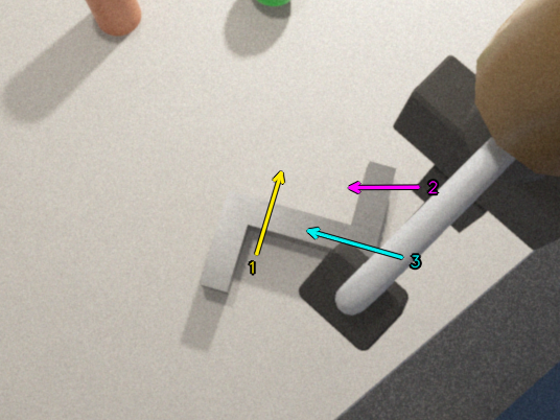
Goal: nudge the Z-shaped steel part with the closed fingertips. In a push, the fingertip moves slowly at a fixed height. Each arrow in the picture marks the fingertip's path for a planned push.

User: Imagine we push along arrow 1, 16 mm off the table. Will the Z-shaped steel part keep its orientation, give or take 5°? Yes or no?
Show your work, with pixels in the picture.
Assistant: The push goes from (256, 253) to (281, 173).
In the picture, it goes mostly up.
The center of mass is at (299, 227).
The push's line passes left of the center of mass.
Pushing up, left of the center of mass, turns it clockwise.
Answer: No
